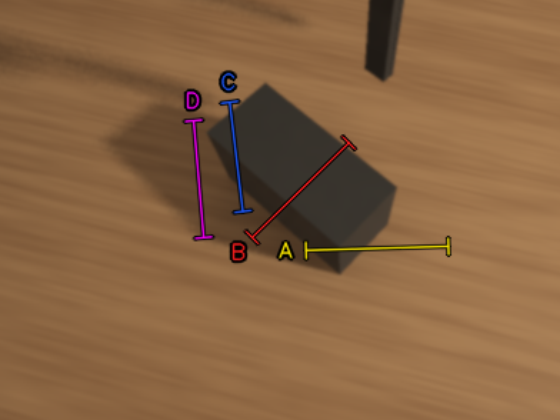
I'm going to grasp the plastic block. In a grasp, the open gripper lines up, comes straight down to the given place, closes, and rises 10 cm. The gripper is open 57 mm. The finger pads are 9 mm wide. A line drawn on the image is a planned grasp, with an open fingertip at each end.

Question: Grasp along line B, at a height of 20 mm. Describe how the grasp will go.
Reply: It's held firmly, and lifts cleanly.
